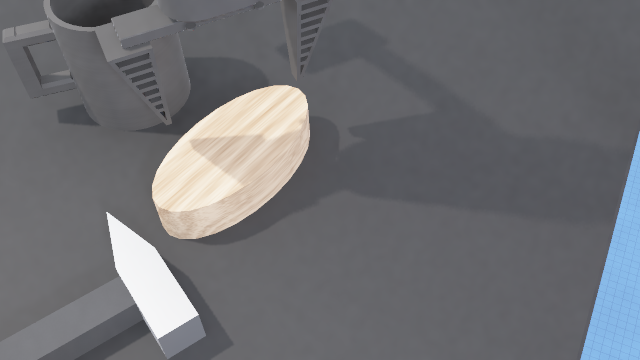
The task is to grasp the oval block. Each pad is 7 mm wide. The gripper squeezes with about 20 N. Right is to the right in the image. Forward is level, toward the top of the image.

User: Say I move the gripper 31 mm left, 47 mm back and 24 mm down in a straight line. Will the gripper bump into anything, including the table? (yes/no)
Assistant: yes
